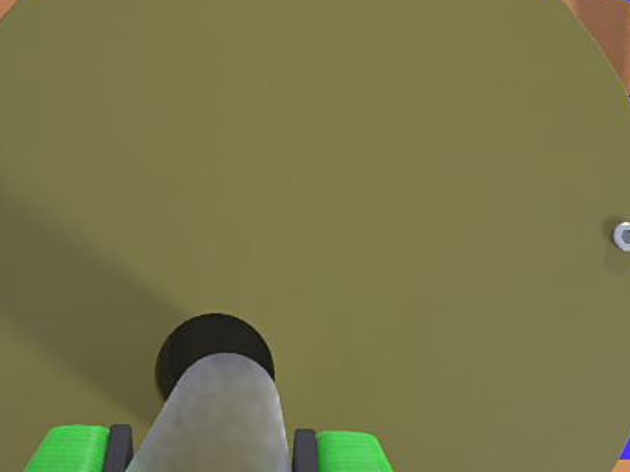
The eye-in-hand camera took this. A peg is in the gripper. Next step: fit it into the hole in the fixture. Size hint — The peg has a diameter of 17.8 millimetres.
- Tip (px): (225, 410)
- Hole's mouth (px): (214, 375)
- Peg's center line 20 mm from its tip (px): (220, 437)

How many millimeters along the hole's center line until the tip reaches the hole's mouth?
Unclear from nearly end-on: roughly 0 to 8 mm. A side view would settle it.
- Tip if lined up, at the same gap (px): (214, 375)
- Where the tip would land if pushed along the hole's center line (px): (225, 409)

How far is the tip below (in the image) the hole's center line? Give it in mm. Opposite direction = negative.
5.3

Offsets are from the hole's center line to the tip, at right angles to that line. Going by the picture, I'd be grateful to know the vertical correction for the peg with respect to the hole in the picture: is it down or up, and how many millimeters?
Up, 5.3 mm
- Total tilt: 1 deg
